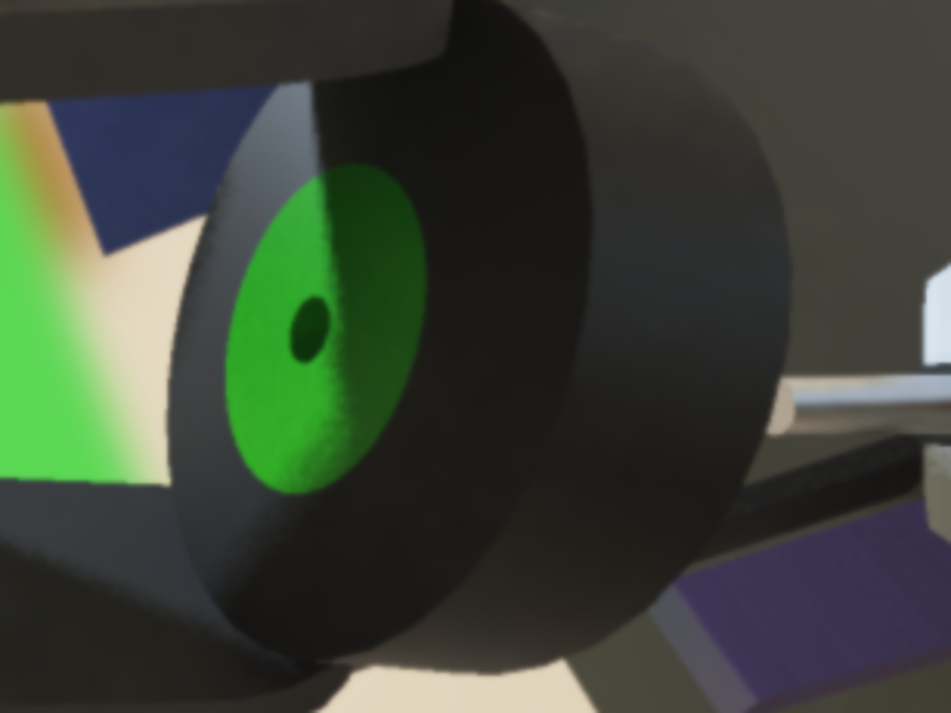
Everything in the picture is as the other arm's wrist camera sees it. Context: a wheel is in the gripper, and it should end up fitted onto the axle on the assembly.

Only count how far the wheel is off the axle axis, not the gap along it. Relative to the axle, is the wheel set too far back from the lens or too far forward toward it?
Too far forward toward the lens, 1.7 mm.

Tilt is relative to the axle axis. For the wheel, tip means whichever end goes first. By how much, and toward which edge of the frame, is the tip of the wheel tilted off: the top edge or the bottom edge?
9° toward the bottom edge

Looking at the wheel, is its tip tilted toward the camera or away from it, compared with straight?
away

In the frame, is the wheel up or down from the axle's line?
It's up from the line in the frame.

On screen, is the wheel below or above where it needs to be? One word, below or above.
above

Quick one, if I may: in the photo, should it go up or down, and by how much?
Down, 2.8 mm
